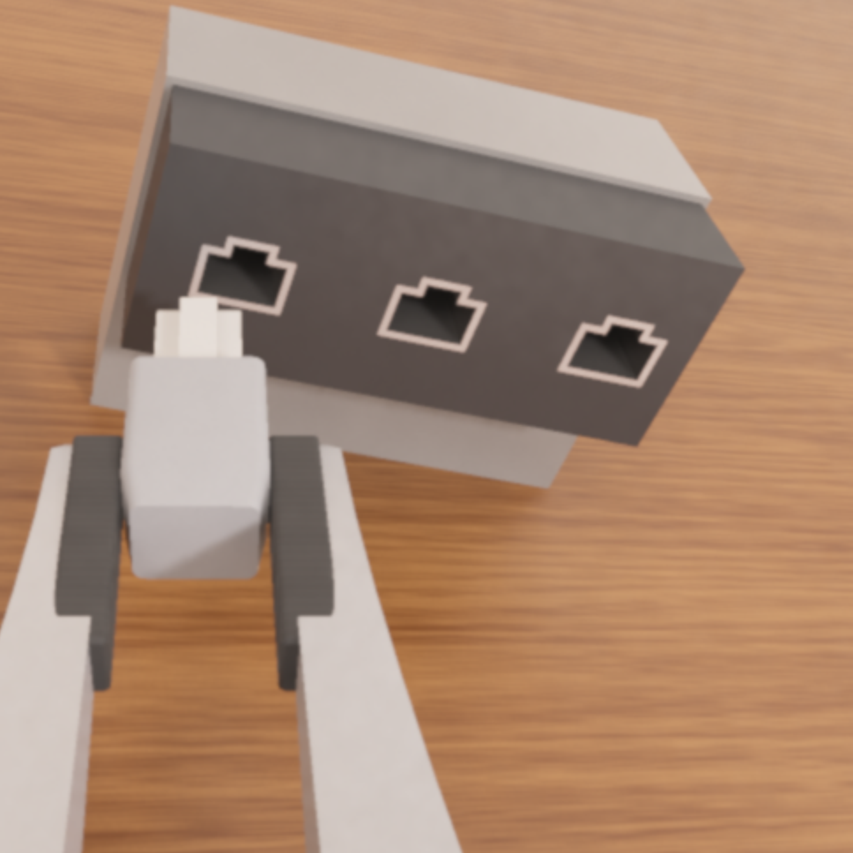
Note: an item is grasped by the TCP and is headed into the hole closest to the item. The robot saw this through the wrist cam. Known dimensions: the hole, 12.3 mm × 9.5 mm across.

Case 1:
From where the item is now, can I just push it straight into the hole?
No. Tilt the item's rear end 2 degrees towards the camera, pivoting on its tip. Turn it 14 degrees clockwise, as seen from its rear end. Move the item 6.5 mm right. Then push it straight in.
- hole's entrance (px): (241, 280)
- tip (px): (198, 328)
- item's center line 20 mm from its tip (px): (197, 421)
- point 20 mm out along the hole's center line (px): (246, 359)
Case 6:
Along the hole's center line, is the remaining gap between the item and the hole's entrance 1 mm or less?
no
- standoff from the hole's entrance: 12.6 mm
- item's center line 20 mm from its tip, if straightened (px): (198, 417)
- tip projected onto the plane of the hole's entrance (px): (199, 280)
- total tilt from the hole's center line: 2 degrees
